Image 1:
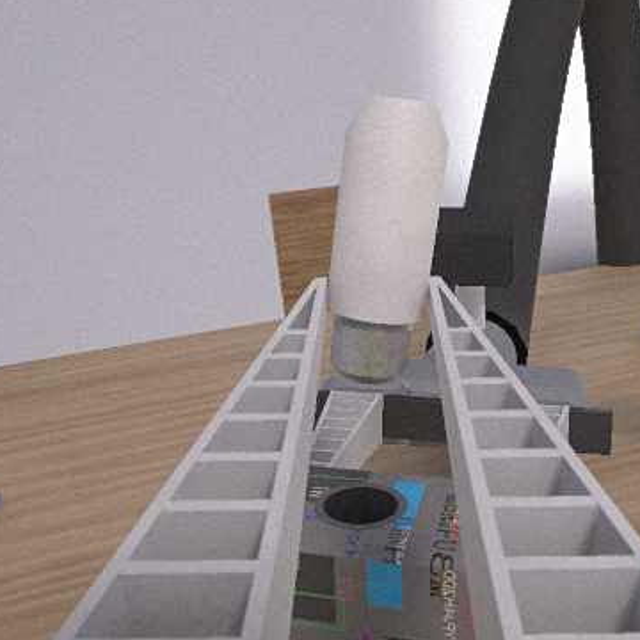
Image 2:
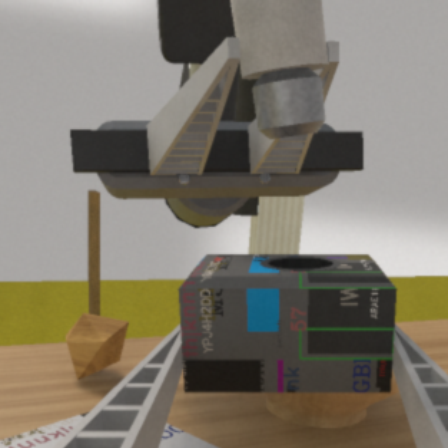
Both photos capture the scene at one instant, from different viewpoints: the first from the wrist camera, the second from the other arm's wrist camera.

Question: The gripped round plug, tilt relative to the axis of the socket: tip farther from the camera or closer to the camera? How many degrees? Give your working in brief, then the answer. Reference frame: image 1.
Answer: If it were straight, the gripped round plug would be seen about 71° from end-on
It's seen about 71° from end-on
Its back end leans 71 - 71 = 0°
=> 0 degrees
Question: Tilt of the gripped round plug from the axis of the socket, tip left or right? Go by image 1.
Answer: left
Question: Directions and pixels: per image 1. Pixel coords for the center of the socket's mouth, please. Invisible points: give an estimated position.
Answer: x=360, y=505
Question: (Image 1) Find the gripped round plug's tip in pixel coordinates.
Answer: x=366, y=374
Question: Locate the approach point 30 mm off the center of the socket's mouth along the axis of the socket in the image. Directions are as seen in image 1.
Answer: x=358, y=374
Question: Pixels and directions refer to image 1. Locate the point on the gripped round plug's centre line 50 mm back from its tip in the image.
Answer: x=398, y=129
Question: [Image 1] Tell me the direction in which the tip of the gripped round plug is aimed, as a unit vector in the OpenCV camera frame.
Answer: [-0.12, 0.96, 0.24]
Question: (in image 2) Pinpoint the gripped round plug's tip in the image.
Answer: x=293, y=136
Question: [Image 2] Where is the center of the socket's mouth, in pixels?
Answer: x=300, y=263
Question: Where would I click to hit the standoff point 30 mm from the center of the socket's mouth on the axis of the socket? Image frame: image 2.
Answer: x=301, y=136
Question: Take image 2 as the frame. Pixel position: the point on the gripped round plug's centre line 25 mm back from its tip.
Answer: x=278, y=18
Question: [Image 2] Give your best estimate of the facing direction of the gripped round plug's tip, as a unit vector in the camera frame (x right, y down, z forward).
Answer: [0.14, 0.94, 0.33]
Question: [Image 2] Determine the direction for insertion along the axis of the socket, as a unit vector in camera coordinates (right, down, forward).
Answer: [0.00, 0.95, 0.31]
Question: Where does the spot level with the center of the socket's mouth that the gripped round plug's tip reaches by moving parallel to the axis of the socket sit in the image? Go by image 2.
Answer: x=293, y=262
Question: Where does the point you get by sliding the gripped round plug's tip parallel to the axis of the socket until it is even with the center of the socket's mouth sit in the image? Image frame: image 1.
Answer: x=368, y=507
